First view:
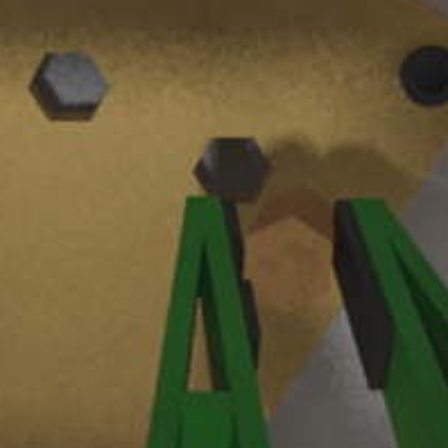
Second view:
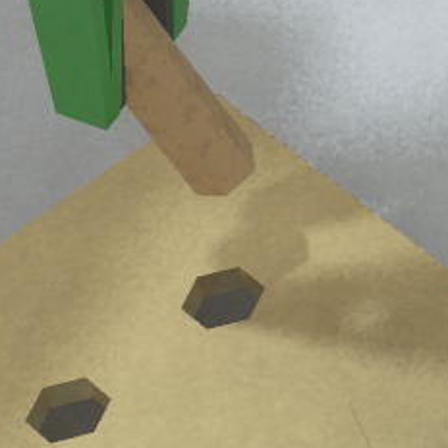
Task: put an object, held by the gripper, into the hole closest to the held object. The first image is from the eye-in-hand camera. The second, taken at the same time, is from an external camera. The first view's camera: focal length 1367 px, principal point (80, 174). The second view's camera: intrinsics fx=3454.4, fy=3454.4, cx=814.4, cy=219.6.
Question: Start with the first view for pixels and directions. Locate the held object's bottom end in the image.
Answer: (298, 221)

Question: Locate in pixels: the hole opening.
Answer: (233, 171)

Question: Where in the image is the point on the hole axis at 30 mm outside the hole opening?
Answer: (244, 293)

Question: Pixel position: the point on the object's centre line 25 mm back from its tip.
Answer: (289, 257)

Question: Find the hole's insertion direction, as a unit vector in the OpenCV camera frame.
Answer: [0.07, -0.34, 0.94]

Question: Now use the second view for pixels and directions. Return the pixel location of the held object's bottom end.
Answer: (225, 170)

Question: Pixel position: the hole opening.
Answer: (222, 297)

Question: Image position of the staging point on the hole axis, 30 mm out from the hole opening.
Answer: (152, 80)

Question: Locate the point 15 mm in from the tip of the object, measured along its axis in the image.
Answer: (146, 69)

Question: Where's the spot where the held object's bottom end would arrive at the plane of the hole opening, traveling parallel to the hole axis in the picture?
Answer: (251, 256)

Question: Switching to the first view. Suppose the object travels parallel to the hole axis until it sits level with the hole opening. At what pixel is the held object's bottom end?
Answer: (289, 177)

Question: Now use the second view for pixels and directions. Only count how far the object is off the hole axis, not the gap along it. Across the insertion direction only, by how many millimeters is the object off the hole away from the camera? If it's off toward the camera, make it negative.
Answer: +4.2 mm

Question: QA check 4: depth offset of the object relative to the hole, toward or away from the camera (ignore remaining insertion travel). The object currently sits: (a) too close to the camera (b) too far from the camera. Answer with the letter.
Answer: b

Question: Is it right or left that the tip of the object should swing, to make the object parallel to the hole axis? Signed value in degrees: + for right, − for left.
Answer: -16

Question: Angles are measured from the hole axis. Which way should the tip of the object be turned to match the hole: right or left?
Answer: Left

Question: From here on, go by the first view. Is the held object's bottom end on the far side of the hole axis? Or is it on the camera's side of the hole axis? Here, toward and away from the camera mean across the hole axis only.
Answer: Far side

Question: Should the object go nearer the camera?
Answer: Yes
